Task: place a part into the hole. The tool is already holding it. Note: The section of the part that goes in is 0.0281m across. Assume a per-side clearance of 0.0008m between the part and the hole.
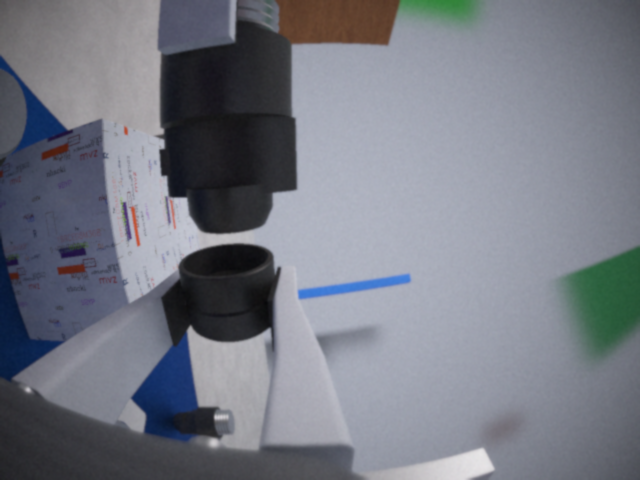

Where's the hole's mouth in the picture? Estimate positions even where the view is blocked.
[225, 258]
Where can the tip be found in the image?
[232, 224]
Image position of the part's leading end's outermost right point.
[265, 220]
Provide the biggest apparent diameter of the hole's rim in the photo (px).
86
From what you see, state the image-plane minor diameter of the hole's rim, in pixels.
31
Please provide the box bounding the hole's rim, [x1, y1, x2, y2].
[183, 244, 268, 276]
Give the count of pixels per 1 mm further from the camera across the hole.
1.0
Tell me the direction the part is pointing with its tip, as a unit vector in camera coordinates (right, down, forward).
[0.01, 0.95, 0.30]
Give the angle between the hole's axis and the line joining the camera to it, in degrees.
70
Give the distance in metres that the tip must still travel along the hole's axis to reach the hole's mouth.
0.0116 m
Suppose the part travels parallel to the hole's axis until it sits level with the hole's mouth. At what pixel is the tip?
[235, 257]
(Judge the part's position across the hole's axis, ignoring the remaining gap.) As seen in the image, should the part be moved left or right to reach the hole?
Left
